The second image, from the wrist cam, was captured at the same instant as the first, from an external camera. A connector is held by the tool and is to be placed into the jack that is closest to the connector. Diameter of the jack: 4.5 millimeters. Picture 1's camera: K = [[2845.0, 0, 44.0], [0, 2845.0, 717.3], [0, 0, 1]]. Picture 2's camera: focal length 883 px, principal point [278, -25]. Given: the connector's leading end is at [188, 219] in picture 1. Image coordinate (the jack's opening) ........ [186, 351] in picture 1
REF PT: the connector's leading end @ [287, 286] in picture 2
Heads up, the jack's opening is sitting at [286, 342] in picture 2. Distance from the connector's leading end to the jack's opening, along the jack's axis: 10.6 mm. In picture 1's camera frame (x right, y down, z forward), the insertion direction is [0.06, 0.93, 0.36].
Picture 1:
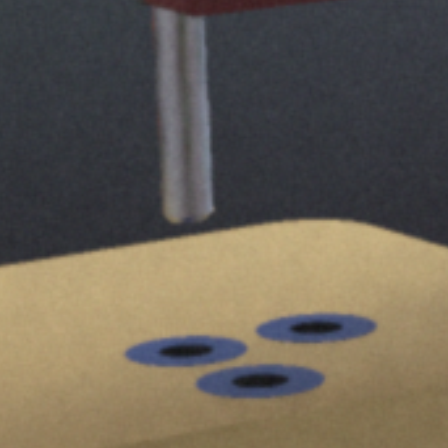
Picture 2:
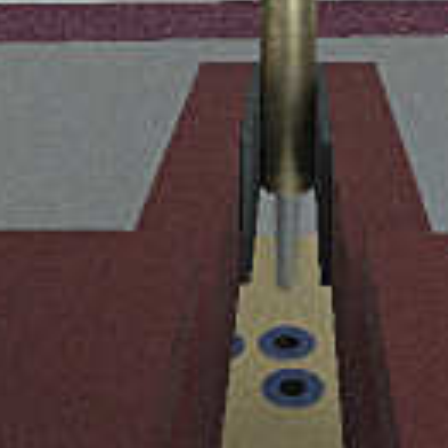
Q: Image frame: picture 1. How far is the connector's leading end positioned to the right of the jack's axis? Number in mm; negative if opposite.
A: +1
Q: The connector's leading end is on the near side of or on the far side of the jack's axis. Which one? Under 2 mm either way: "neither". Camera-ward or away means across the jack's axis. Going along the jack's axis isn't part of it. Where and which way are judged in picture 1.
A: neither
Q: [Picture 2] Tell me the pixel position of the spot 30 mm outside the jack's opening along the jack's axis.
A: [287, 175]
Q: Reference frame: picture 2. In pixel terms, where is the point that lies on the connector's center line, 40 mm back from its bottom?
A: [288, 54]
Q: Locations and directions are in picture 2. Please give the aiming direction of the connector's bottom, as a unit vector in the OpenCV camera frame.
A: [0.00, 0.99, 0.16]
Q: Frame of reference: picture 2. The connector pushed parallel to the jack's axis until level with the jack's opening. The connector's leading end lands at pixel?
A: [286, 345]
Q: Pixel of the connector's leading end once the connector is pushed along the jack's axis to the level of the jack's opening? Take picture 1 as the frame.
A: [193, 350]
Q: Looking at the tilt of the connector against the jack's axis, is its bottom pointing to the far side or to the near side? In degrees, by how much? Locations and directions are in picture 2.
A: Near side, 1 deg
